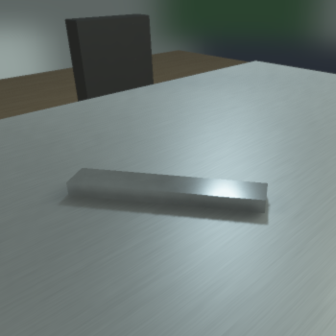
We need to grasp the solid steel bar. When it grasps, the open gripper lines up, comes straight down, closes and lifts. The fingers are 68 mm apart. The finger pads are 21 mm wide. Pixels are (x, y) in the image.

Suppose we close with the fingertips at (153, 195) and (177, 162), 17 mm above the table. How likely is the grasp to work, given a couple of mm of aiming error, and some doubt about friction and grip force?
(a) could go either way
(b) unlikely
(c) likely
b
